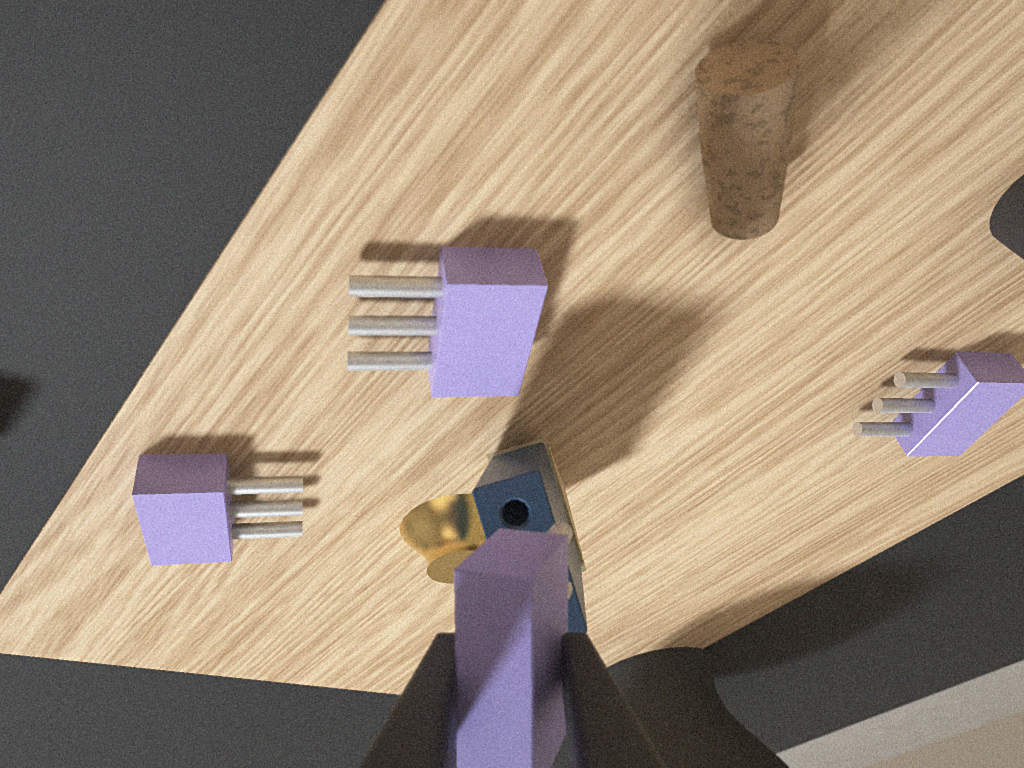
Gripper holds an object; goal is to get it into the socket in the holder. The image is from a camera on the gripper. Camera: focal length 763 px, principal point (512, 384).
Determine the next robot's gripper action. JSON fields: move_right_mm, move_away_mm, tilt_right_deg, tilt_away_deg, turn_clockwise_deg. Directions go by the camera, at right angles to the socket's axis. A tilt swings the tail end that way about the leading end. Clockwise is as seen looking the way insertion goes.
{"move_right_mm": -7.4, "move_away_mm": 0.9, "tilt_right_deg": 14, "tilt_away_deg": -5, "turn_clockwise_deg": -17}
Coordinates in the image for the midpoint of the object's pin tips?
(561, 588)
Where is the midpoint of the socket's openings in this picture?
(529, 561)
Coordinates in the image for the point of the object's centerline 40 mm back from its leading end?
(499, 678)
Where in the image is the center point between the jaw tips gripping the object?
(512, 655)
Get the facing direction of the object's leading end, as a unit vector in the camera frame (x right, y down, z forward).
[0.31, -0.11, 0.94]
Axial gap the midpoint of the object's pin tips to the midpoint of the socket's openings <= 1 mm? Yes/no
no
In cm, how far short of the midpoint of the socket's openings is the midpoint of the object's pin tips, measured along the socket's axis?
2.1 cm
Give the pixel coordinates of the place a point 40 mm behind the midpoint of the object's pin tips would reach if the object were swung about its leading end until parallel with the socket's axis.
(562, 668)
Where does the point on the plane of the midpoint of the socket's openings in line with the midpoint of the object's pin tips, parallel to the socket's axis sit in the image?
(561, 560)
